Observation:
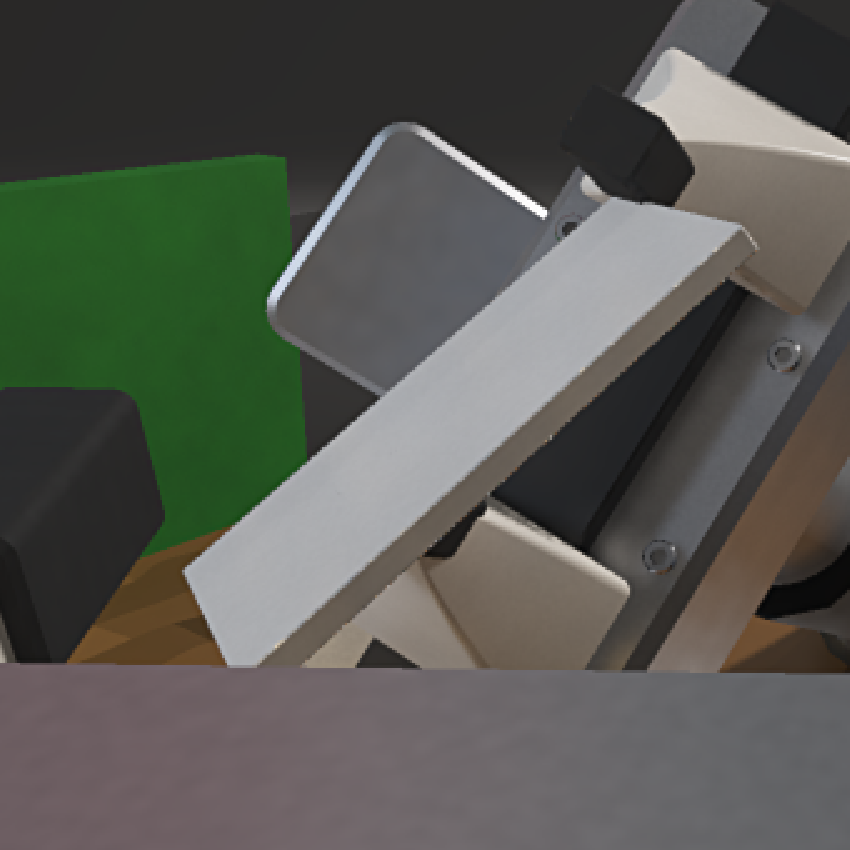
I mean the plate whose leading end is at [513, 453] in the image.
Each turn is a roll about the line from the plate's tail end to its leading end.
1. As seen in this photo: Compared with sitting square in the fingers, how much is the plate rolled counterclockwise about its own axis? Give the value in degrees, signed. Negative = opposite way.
-17
